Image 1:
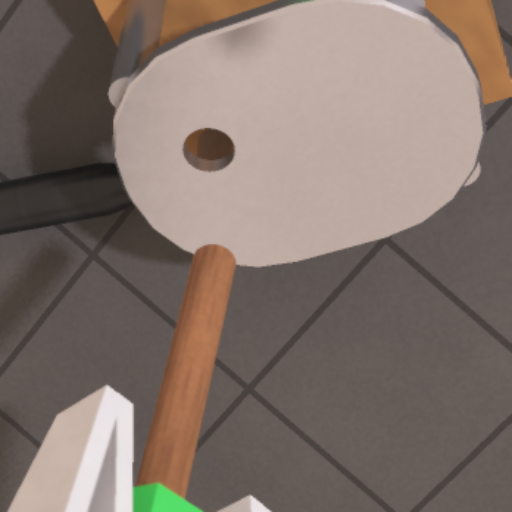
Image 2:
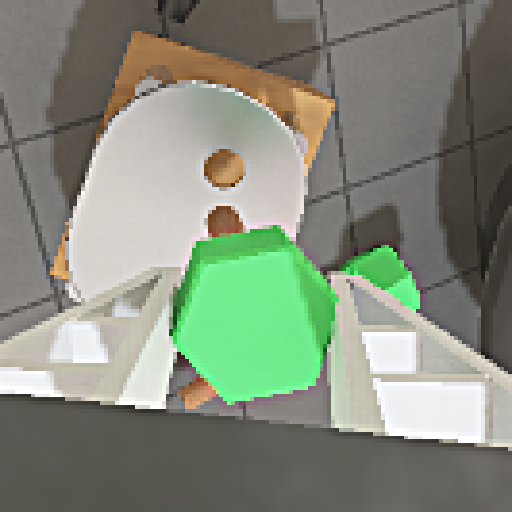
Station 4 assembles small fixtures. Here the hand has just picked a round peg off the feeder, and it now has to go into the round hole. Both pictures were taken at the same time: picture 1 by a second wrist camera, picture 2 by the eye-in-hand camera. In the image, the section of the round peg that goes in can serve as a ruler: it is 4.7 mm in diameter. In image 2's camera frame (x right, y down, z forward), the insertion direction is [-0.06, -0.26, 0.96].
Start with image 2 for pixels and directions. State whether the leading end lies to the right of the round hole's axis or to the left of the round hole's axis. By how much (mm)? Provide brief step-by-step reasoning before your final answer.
Leading end at (223, 221), round hole at (224, 169)
Gap along the axis ≈ 23.0 mm
Pushed straight in, it lands at (223, 188)
Its miss has a component of 0.8 px left
Scale that way ≈ 6.37 px/mm
Offset = 0.8 / 6.37 = 0.1 mm
Answer: left, 0.1 mm
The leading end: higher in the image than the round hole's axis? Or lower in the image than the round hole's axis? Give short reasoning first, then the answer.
Leading end at (223, 221), round hole at (224, 169)
Gap along the axis ≈ 23.0 mm
Pushed straight in, it lands at (223, 188)
Its miss has a component of 19.0 px toward the bottom of the picture
Scale that way ≈ 6.2 px/mm
Offset = 19.0 / 6.2 = 3.1 mm
Answer: lower
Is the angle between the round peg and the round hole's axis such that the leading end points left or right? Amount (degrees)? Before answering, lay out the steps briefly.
Leading end at (223, 221)
50 mm back along its center line: (257, 322)
If it were straight, that would be at (220, 340)
The difference has a component of 37.3 px right
At about 10.33 px/mm, that's 37.3 / 10.33 = 3.6 mm
Its rear end leans asin(3.6 / 50) = 4° that way, so its leading end points left
Answer: left, 4 degrees
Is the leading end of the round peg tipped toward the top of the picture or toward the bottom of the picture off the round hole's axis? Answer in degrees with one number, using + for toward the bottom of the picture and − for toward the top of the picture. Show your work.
Leading end at (223, 221)
50 mm back along its center line: (257, 322)
If it were straight, that would be at (220, 340)
The difference has a component of 16.8 px toward the top of the picture
At about 9.71 px/mm, that's 16.8 / 9.71 = 1.7 mm
Its rear end leans asin(1.7 / 50) = 2° that way, so its leading end points toward the bottom of the picture
Answer: 2
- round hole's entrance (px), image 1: (208, 150)
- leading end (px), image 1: (214, 259)
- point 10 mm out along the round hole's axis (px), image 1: (202, 200)
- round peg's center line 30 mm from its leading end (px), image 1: (169, 452)
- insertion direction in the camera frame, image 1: [0.10, -0.72, 0.68]
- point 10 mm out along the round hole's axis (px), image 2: (223, 181)
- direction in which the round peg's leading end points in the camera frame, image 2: [-0.13, -0.22, 0.97]
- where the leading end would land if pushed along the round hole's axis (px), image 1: (228, 136)
